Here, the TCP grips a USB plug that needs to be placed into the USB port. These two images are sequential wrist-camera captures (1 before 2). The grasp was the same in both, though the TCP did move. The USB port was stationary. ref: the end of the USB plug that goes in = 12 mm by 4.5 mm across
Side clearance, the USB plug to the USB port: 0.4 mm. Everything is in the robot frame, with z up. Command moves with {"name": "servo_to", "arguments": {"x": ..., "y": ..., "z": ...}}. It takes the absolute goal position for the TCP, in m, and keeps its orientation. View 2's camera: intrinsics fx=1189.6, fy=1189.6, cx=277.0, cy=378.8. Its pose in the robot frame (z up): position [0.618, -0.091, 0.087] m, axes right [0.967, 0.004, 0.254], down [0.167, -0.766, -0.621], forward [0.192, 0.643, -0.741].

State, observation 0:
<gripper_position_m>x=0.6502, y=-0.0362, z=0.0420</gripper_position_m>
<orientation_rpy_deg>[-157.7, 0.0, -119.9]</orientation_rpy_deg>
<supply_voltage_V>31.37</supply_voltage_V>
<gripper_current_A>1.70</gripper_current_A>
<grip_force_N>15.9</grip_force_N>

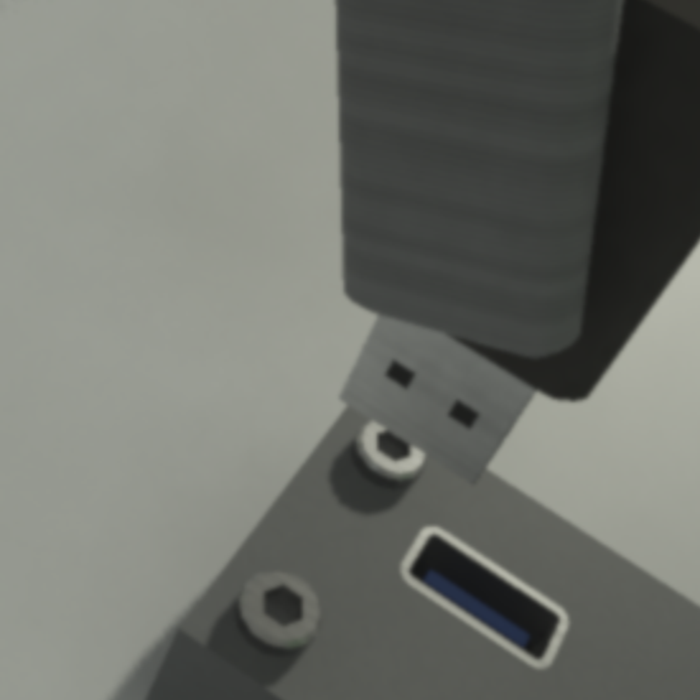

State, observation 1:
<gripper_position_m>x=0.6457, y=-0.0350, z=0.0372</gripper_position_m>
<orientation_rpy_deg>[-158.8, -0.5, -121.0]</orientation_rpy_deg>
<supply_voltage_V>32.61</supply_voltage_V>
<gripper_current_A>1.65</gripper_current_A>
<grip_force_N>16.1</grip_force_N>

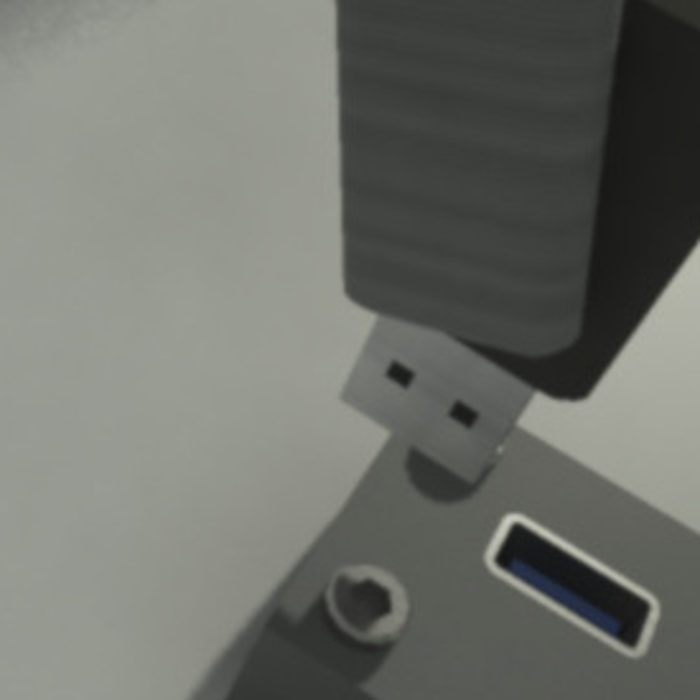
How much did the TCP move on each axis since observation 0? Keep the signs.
x=-0.0045, y=0.0012, z=-0.0048
